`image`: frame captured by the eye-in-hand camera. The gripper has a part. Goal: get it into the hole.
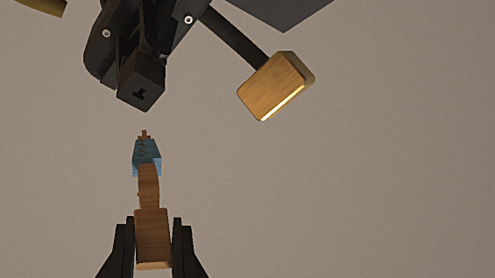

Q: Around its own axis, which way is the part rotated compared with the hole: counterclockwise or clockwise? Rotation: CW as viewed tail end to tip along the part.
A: Counterclockwise
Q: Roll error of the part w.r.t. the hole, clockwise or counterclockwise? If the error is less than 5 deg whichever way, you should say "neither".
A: Counterclockwise
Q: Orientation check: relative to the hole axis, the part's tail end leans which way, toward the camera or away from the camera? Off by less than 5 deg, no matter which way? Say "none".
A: none
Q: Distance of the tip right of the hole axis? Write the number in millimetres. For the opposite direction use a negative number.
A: 3.3
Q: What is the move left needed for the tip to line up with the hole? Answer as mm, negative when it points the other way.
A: 3.3
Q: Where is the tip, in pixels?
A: (144, 134)
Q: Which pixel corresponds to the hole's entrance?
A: (140, 93)
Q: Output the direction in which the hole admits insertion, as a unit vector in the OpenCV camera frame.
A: [0.04, -0.71, 0.71]
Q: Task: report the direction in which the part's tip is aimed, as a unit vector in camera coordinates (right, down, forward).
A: [-0.07, -0.75, 0.65]
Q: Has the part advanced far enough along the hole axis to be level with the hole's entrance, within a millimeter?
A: No
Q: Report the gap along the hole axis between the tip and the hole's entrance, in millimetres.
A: 29.0 mm
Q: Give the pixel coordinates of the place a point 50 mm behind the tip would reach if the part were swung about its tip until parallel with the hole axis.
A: (135, 242)
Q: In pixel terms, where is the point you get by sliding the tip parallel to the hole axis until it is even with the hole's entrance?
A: (147, 91)
